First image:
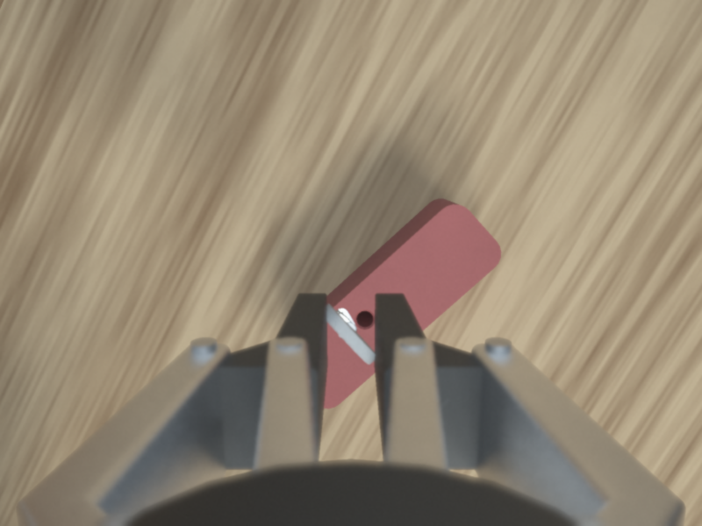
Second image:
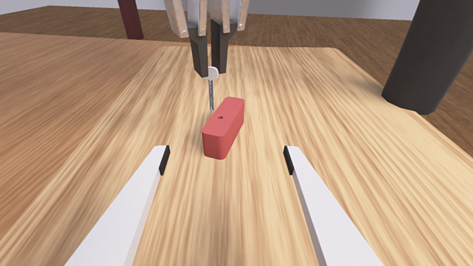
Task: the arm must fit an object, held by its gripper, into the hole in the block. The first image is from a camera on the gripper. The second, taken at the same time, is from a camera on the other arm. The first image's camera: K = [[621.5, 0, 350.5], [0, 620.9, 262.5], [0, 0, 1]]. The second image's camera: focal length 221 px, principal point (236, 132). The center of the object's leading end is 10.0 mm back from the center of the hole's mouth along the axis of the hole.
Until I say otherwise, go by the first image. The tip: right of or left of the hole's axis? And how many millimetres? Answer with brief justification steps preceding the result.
Tip at (341, 316), hole at (364, 319)
Gap along the axis ≈ 10.0 mm
Pushed straight in, it lands at (341, 309)
Its miss has a component of 23.2 px left
Scale that way ≈ 3.05 px/mm
Offset = 23.2 / 3.05 = 7.6 mm
Answer: left, 7.6 mm

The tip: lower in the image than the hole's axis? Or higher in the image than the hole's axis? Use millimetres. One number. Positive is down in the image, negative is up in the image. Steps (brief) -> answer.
Tip at (341, 316), hole at (364, 319)
Gap along the axis ≈ 10.0 mm
Pushed straight in, it lands at (341, 309)
Its miss has a component of 10.4 px up in the image
Scale that way ≈ 2.97 px/mm
Offset = 10.4 / 2.97 = 3.5 mm
Answer: -3.5

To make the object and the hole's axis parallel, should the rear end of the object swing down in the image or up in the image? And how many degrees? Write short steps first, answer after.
Tip at (341, 316)
30 mm back along its center line: (346, 329)
If it were straight, that would be at (339, 344)
The difference has a component of 14.8 px up in the image
At about 3.67 px/mm, that's 14.8 / 3.67 = 4.0 mm
Its rear end leans asin(4.0 / 30) = 8° that way, so its tip points down in the image
Answer: down, 8 deg
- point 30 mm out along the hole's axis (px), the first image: (367, 346)
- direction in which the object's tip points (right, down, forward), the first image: [-0.06, -0.03, 1.00]
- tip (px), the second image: (212, 109)
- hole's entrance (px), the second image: (220, 117)
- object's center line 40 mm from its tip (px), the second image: (210, 72)
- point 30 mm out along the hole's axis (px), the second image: (219, 92)
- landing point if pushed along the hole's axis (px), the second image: (212, 117)
